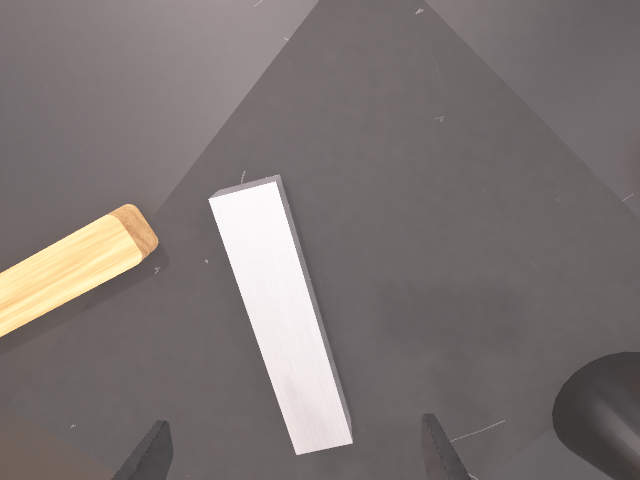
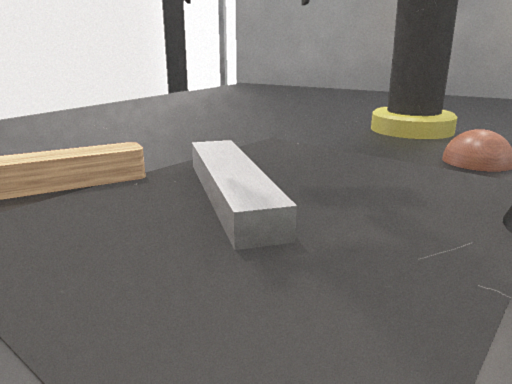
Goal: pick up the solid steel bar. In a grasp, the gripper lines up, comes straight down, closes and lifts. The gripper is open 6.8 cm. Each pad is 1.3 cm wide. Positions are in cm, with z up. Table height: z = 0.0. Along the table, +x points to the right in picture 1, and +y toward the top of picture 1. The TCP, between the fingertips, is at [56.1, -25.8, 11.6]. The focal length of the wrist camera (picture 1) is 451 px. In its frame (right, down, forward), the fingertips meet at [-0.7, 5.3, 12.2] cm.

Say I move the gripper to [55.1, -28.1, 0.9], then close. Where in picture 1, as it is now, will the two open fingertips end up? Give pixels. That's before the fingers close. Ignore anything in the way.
[222, 324] and [355, 320]

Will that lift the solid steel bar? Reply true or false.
false

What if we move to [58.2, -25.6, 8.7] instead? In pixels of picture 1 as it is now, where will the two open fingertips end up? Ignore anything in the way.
[259, 371] and [465, 365]

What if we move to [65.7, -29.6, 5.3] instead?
[449, 404] and [608, 400]

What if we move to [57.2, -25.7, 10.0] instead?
[222, 396] and [445, 390]
